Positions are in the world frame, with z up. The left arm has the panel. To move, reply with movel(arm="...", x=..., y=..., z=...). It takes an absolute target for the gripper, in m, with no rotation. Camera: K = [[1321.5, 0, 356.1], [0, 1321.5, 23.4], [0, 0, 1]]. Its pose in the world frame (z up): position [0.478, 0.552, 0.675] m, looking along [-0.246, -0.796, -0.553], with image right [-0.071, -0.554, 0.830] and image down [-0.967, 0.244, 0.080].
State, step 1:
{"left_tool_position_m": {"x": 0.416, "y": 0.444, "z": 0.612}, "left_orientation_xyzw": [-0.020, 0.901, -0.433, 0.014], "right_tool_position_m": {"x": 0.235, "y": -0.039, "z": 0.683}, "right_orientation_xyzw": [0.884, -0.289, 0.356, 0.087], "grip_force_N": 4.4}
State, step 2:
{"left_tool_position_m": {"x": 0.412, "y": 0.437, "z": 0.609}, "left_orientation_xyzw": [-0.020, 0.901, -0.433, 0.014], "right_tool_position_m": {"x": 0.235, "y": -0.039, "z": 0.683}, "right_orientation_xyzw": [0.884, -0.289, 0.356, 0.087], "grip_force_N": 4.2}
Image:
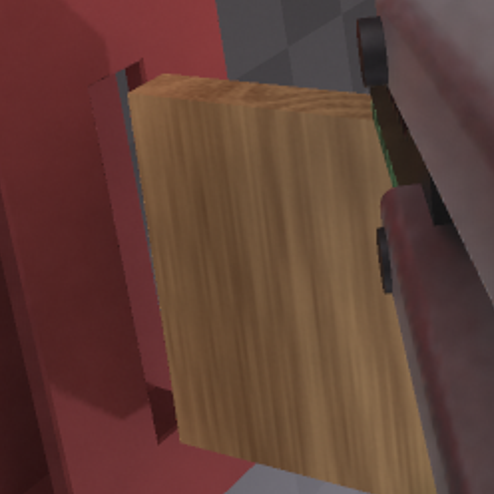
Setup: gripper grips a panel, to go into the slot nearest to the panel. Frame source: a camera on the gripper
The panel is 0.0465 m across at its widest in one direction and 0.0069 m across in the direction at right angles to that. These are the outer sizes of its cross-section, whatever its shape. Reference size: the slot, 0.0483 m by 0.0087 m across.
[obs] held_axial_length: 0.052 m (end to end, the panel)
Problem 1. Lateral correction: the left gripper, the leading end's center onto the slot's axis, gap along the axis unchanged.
movel(arm="left", x=0.412, y=0.437, z=0.609)

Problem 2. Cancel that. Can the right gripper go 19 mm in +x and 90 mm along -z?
movel(arm="right", x=0.254, y=-0.039, z=0.593)
